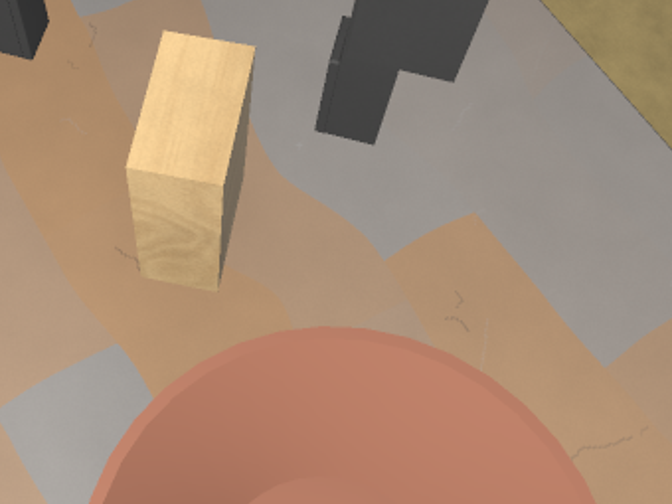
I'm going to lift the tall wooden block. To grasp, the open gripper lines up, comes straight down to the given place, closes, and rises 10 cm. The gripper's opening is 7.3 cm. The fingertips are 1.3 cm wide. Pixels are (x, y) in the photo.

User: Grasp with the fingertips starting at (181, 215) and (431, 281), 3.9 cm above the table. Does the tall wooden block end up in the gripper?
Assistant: No.
